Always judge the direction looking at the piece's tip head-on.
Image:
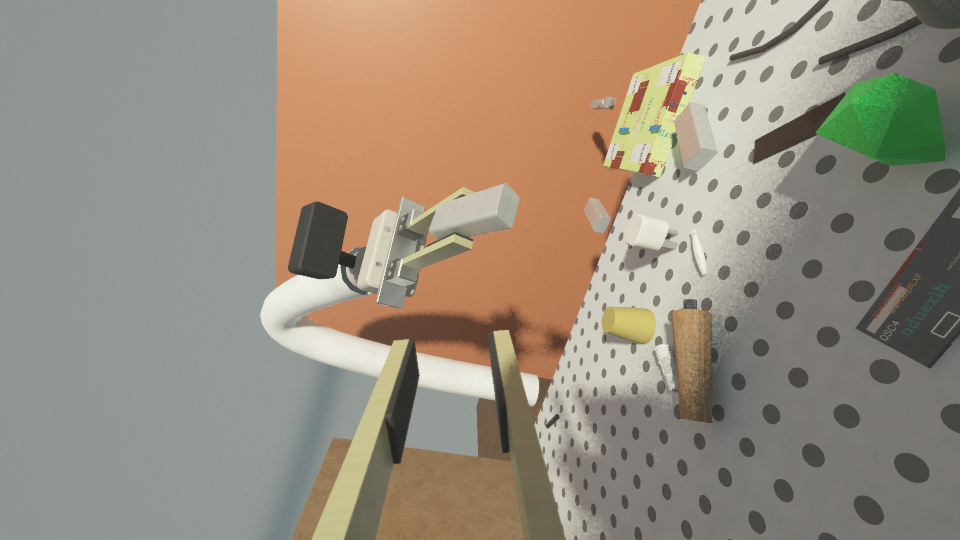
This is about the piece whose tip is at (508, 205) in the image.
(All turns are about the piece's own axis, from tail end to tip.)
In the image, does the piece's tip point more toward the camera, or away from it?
Toward

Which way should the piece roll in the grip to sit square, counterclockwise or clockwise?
Counterclockwise

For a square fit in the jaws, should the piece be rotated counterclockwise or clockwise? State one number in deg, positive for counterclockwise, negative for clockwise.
9
